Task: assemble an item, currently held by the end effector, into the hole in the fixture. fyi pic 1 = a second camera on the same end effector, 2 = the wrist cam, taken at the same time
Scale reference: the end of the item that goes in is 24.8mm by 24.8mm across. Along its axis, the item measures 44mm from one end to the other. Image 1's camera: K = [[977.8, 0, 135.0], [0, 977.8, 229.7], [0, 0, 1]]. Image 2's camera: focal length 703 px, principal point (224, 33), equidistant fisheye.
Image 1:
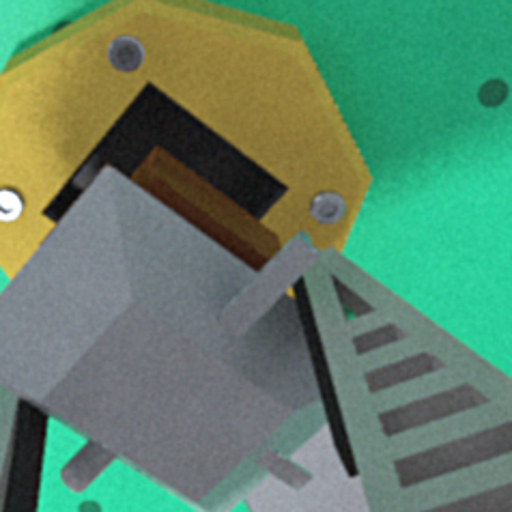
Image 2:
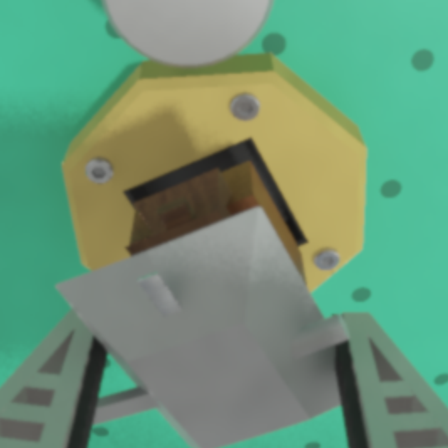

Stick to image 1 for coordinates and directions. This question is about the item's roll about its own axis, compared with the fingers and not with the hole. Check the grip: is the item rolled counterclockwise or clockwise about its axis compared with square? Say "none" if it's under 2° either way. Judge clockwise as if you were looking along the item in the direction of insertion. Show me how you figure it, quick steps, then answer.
Across its tip, its midline runs from (112, 201) to (225, 282)
Square in the fingers, that would run from (139, 182) to (198, 300)
So it's rolled about 27° counterclockwise
Answer: Counterclockwise
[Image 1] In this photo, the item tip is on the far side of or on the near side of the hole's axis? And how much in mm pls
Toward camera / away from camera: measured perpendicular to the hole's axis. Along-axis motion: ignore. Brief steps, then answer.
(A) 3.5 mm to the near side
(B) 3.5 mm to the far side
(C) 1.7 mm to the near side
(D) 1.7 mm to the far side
Image 1: tip at (169, 242), hole at (163, 200)
Image 2: tip at (220, 228), hole at (217, 218)
Let g be the gap along the axis, d the offset away from image 1's camera, and s the offset to the right in image 1
s ≈ 1.2 mm
In image 1 it looks 6.8 mm out along the axis: 0.41 g + 0.91 d - 0.01 s = 6.8
In image 2 it looks 2.0 mm out along the axis: 0.57 g - 0.74 d - 0.36 s = 2.0
Solving: g = 8.8 mm, d = 3.5 mm
Answer: B
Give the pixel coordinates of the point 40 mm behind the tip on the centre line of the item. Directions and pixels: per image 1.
(166, 387)
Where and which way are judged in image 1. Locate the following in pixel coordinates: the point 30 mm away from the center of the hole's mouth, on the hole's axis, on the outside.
(160, 288)
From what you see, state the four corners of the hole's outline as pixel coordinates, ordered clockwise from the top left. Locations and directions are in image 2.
(127, 192), (249, 141), (304, 241), (189, 285)
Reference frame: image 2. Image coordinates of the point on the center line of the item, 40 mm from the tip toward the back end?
(221, 374)
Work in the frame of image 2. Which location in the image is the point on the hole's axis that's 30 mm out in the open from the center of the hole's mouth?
(217, 312)
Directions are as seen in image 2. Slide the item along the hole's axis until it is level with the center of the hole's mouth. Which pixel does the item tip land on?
(220, 204)
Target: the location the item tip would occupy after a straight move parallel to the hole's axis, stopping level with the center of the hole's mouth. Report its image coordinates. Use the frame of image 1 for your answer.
(170, 219)
